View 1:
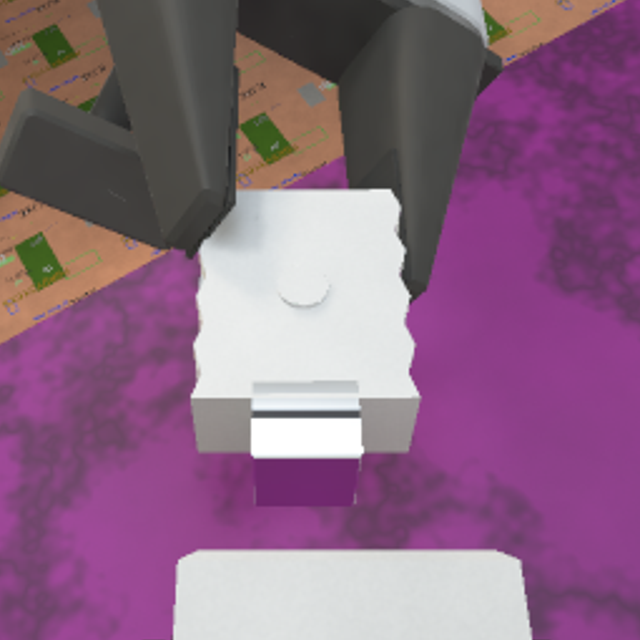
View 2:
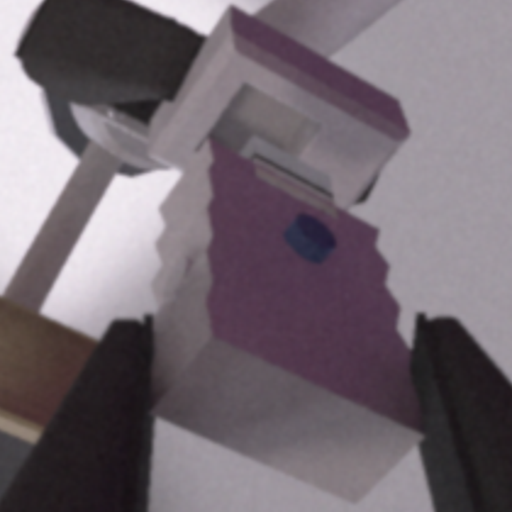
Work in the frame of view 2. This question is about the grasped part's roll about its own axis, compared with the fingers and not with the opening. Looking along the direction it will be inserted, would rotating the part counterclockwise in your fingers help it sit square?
Yes
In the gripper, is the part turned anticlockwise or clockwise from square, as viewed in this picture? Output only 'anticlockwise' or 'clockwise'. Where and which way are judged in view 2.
clockwise
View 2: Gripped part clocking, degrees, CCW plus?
-32°
